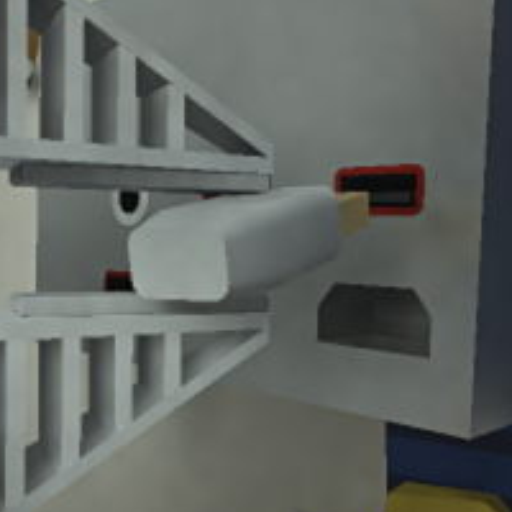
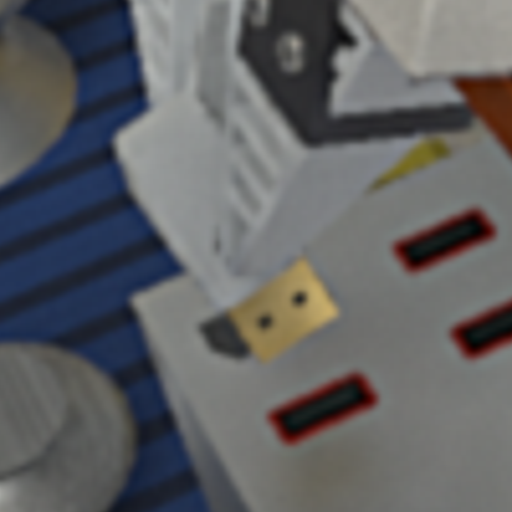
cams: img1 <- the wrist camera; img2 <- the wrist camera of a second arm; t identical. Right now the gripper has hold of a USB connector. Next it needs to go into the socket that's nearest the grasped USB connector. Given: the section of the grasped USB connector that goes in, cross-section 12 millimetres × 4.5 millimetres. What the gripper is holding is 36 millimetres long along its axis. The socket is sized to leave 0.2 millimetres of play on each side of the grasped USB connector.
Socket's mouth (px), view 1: (376, 190)
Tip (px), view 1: (325, 210)
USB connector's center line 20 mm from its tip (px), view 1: (255, 235)
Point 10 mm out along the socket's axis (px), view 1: (336, 186)
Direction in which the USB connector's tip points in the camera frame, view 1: [0.57, -0.21, 0.79]
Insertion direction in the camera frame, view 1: [0.74, -0.02, 0.67]
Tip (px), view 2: (295, 331)
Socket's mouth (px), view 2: (323, 408)
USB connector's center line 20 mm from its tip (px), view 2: (224, 223)
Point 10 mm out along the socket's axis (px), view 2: (310, 360)
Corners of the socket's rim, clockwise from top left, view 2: (274, 415), (356, 377), (372, 401), (289, 439)
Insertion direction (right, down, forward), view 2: [0.11, 0.53, 0.84]
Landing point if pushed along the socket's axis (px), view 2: (312, 391)
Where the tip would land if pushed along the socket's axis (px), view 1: (376, 214)

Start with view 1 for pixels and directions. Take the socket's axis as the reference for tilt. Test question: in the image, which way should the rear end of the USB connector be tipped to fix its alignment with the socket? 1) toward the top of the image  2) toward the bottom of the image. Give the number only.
1

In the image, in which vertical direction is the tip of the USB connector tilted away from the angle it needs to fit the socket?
Up

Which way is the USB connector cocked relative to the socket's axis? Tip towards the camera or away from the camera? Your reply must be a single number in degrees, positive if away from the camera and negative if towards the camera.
13.3

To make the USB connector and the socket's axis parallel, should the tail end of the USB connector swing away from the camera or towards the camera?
Away

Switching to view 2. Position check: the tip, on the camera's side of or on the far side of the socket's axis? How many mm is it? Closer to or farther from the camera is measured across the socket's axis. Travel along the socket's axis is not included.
3.2 mm to the far side

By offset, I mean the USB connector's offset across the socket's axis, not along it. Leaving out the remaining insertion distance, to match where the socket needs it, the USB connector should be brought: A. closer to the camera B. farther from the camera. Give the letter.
A

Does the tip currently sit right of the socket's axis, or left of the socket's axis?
Left

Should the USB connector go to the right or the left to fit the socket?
It should go to the right.
